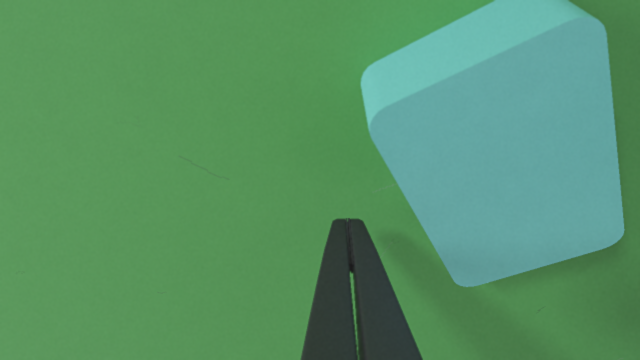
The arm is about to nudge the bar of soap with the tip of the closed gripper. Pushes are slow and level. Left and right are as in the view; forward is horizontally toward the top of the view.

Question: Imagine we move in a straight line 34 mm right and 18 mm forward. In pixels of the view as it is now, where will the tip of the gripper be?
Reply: (464, 179)

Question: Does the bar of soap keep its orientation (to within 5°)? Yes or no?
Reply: Yes

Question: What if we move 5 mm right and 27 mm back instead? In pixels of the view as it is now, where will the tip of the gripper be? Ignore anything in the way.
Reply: (356, 272)

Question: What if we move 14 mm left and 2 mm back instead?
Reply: (303, 226)
